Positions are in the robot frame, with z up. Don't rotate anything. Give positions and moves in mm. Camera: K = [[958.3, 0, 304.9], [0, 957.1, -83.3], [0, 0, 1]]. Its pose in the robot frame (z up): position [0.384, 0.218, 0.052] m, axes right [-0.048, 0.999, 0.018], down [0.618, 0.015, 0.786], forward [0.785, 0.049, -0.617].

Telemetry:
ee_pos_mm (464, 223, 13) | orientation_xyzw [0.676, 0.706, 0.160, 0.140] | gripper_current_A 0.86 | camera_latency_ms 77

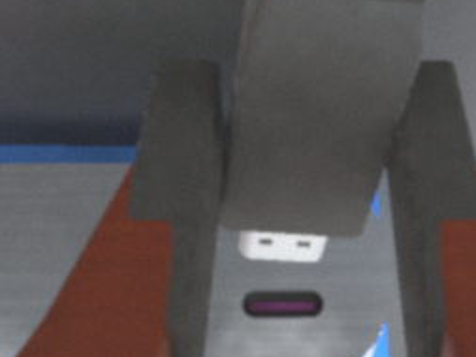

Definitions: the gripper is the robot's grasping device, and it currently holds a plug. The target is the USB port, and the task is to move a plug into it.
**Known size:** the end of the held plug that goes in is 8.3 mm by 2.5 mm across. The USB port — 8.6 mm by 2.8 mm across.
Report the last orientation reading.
[0.676, 0.706, 0.160, 0.140]

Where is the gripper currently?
(464, 223, 13)

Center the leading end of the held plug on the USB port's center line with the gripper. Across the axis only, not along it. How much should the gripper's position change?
(0, 1, 3)
